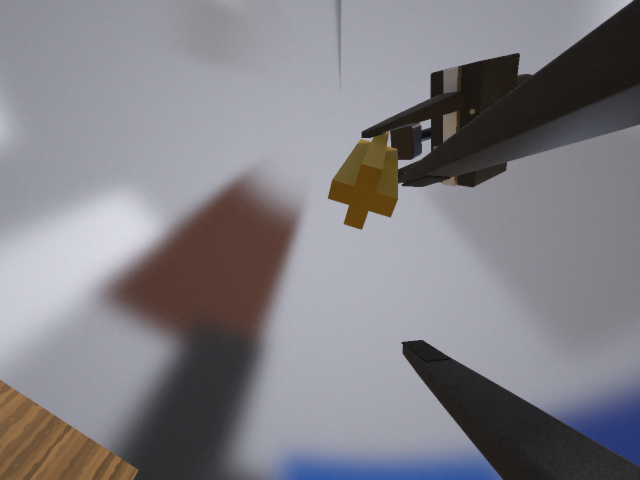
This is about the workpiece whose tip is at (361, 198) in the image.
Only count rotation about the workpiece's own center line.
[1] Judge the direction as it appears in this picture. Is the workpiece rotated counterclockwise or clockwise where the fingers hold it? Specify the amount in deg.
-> Clockwise, 23.8 degrees
